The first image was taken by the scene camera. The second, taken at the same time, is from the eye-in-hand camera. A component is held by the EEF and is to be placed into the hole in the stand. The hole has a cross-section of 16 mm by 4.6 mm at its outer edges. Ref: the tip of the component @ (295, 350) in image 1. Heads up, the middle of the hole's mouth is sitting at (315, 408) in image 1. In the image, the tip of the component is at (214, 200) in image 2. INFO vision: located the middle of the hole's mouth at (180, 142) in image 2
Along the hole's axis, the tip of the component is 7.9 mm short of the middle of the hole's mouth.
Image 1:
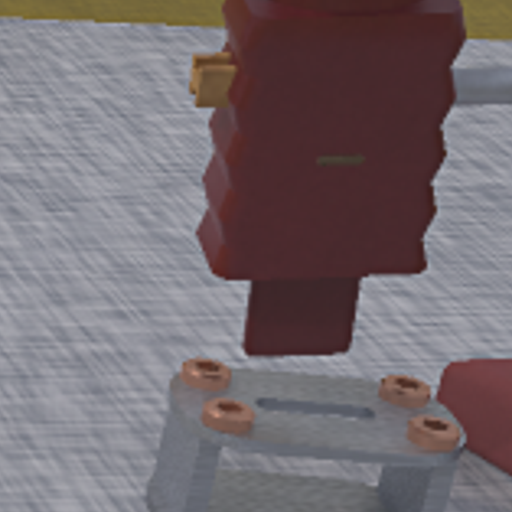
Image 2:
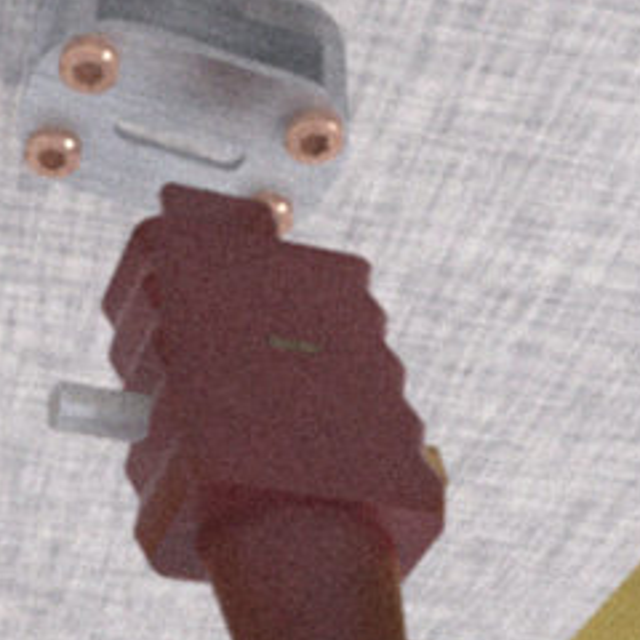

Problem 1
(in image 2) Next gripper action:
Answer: Swing the component's back end 10° left and 5° farther from the camera, pivoting on its tip. Shift the component 4.2 mm left and 1.6 mm closer to the camera. Then slide it straight in.

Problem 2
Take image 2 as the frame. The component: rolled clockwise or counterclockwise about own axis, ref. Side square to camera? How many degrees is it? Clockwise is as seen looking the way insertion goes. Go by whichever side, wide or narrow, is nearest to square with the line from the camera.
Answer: Clockwise, 33°
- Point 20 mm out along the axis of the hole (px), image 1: (351, 267)
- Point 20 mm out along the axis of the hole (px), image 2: (173, 266)
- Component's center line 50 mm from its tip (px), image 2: (297, 547)
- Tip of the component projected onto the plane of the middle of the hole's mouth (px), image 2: (216, 153)
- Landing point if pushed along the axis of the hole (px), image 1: (282, 405)

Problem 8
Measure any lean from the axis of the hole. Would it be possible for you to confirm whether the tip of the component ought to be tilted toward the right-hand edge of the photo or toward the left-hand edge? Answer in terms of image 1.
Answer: It ought to be tilted toward the left-hand edge.
